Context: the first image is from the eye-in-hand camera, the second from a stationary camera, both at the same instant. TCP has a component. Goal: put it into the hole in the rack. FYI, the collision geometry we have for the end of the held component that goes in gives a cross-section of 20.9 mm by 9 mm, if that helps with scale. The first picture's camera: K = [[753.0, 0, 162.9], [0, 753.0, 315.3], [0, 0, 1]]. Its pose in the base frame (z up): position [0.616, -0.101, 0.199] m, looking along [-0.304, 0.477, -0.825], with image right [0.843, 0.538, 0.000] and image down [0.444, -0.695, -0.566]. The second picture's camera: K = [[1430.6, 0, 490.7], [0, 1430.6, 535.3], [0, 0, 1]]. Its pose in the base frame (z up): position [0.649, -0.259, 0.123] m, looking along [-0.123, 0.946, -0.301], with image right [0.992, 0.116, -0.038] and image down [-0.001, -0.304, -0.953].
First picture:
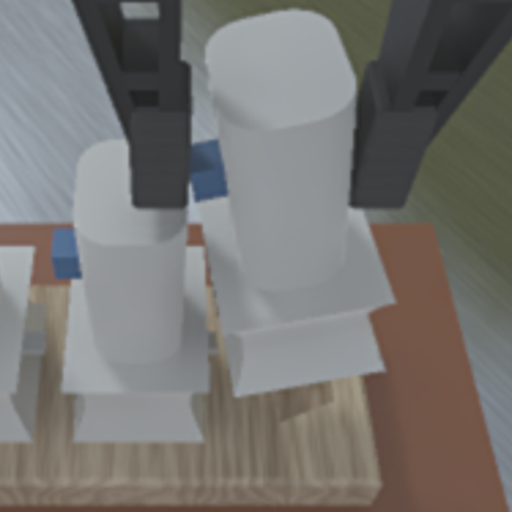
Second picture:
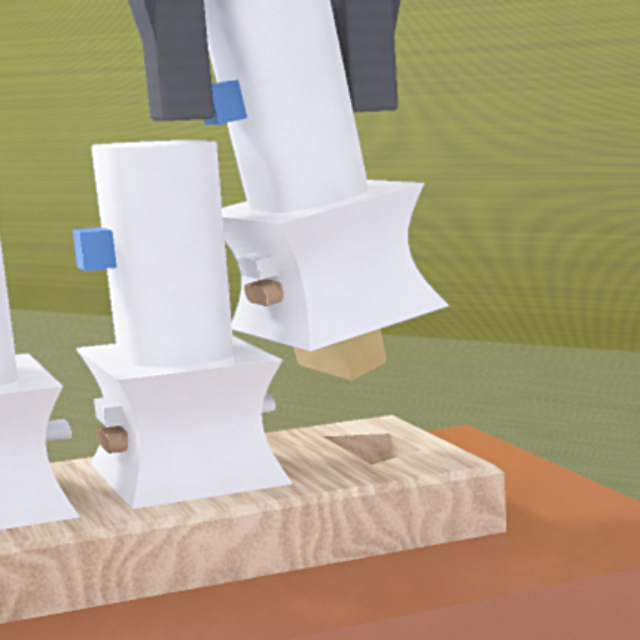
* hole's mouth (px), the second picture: [376, 445]
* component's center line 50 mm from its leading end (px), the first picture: [280, 135]
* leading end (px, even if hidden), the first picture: [290, 330]
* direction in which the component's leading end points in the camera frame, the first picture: [0.17, 0.55, 0.82]
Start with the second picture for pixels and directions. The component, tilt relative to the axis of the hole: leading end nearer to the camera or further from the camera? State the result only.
further
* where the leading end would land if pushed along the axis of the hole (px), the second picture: [352, 449]
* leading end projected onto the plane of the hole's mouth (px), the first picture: [280, 370]
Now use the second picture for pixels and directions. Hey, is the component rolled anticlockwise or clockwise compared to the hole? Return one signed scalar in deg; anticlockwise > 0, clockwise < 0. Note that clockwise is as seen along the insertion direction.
6
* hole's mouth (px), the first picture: [302, 369]
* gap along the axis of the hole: 14.9 mm
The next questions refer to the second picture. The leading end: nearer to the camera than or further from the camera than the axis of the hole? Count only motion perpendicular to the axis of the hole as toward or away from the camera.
nearer
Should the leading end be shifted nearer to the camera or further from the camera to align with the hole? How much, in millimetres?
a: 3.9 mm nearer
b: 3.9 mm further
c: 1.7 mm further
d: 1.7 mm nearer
c
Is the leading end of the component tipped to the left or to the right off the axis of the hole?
right
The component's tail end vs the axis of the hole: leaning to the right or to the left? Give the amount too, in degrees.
left, 9°
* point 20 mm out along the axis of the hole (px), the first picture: [318, 314]
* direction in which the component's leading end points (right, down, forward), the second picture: [0.18, 0.91, 0.37]
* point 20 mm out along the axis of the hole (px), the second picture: [368, 332]
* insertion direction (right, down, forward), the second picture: [0.04, 0.95, 0.30]
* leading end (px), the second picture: [346, 365]
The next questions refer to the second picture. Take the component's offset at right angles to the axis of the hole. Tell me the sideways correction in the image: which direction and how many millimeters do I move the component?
Right, 4.1 mm
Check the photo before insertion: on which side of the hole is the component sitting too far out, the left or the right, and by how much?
The left, 4.1 mm
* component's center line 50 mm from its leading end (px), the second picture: [277, 64]
